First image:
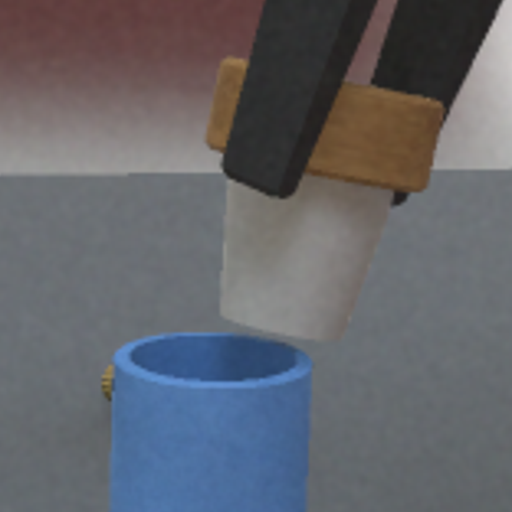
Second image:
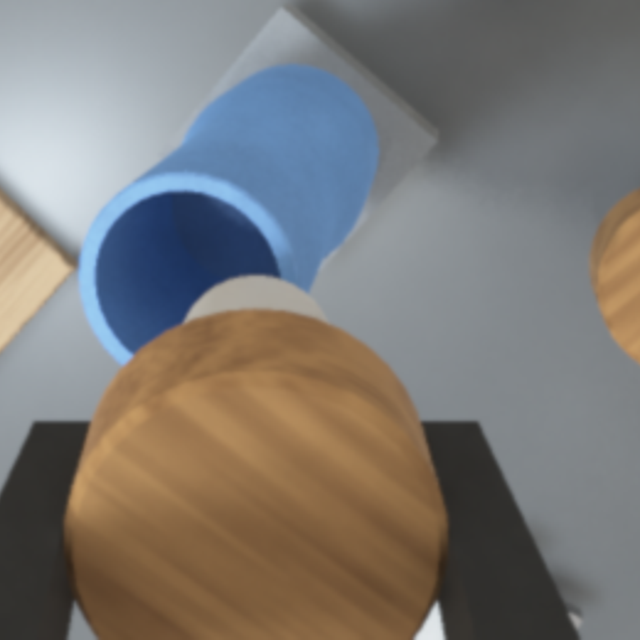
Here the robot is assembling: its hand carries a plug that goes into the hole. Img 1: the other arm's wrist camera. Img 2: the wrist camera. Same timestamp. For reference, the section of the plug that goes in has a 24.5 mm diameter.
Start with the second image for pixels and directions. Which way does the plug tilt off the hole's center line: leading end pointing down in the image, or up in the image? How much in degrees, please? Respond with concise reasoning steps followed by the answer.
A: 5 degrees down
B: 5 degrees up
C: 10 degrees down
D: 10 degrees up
Leading end at [256, 346]
30 mm back along its center line: [256, 496]
If it were straight, that would be at [195, 468]
The difference has a component of 26.0 px down in the image
At about 9.89 px/mm, that's 26.0 / 9.89 = 2.6 mm
Its tail end leans asin(2.6 / 30) = 5° that way, so its leading end points up in the image
Answer: B
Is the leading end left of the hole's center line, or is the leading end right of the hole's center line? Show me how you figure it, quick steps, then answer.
Leading end at [256, 346], hole at [186, 284]
Gap along the axis ≈ 3.7 mm
Pushed straight in, it lands at [261, 335]
Its miss has a component of 75.0 px right
Scale that way ≈ 7.62 px/mm
Offset = 75.0 / 7.62 = 9.8 mm
Answer: Right
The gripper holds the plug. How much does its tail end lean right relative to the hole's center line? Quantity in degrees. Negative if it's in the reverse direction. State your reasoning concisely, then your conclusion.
Leading end at [256, 346]
30 mm back along its center line: [256, 496]
If it were straight, that would be at [195, 468]
The difference has a component of 59.0 px right
At about 10.23 px/mm, that's 59.0 / 10.23 = 5.8 mm
Its tail end leans asin(5.8 / 30) = 11° that way, so its leading end points left
Answer: 11
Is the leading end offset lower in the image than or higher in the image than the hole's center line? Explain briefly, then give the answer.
Leading end at [256, 346], hole at [186, 284]
Gap along the axis ≈ 3.7 mm
Pushed straight in, it lands at [261, 335]
Its miss has a component of 45.5 px down in the image
Scale that way ≈ 7.53 px/mm
Offset = 45.5 / 7.53 = 6.0 mm
Answer: Lower
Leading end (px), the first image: [281, 326]
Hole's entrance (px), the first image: [213, 357]
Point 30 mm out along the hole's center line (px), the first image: [220, 159]
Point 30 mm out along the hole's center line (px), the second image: [109, 383]
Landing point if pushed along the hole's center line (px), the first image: [280, 349]
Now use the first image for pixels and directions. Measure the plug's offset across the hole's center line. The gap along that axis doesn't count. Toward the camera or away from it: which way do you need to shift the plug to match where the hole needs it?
Toward
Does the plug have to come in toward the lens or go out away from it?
in
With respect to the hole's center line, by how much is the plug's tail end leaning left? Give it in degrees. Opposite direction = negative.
-10
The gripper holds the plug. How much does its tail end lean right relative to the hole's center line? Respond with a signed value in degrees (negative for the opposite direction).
10
